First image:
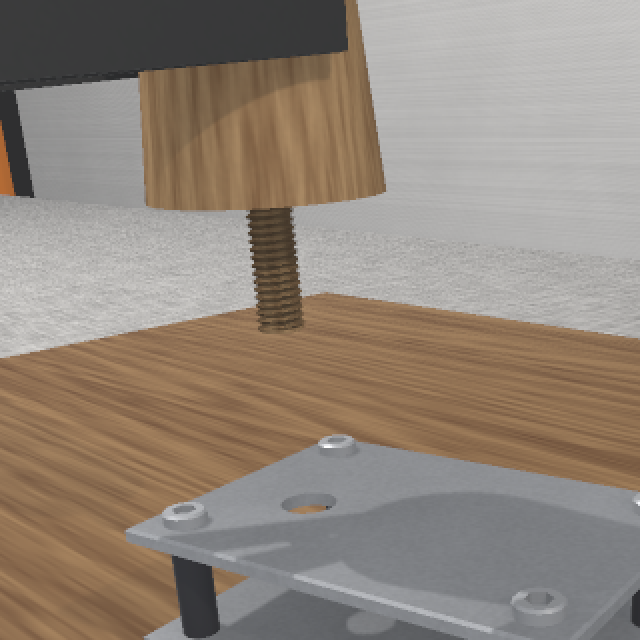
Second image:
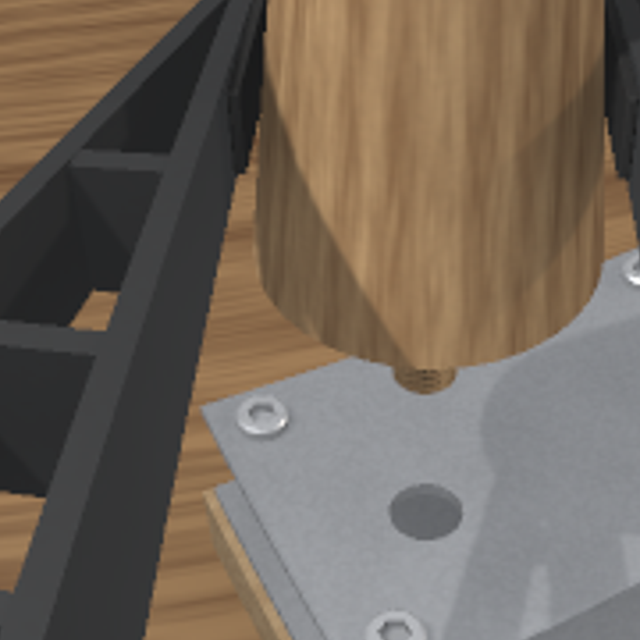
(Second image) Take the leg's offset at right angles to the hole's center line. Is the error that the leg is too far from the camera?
No
